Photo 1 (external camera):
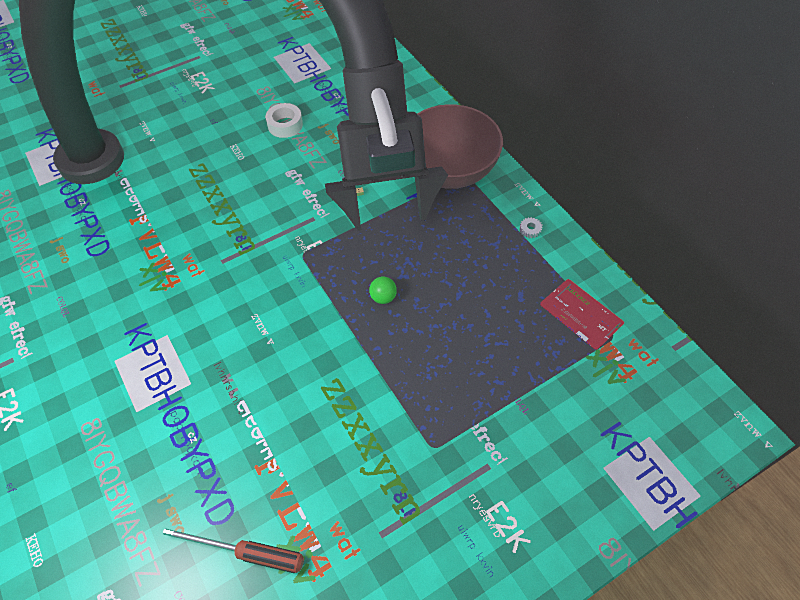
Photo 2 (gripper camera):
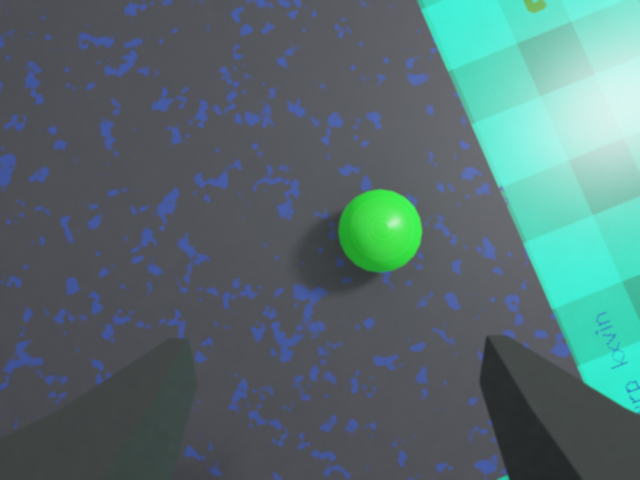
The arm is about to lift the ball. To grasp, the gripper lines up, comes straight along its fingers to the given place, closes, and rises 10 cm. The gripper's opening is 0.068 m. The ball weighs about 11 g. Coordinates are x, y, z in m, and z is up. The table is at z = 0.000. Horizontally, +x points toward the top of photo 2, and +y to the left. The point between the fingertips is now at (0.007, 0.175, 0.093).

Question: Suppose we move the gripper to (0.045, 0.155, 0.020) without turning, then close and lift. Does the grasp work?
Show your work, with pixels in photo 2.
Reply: Open fingertips: (300, 228) and (476, 226)
Their height above the table: 0.020 m
Way in: clear.
The fingers overlap it by 0.014 m from their tips.
Width at the pads: 0.031 m
Once gripped, the pads press on it about 15° from head-on.
Weight: about 11 g
Center of mass: (379, 231)
The pads can hold that.
Answer: Yes
